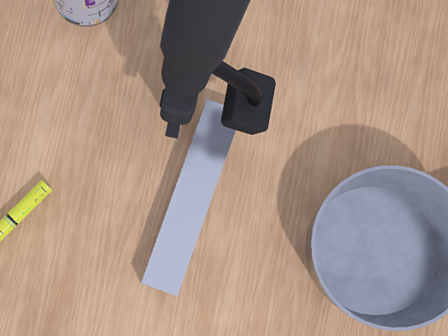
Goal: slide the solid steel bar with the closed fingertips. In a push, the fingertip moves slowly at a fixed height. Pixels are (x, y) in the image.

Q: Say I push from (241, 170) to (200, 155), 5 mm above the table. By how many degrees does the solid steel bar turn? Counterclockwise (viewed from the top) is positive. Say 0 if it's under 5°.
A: 18
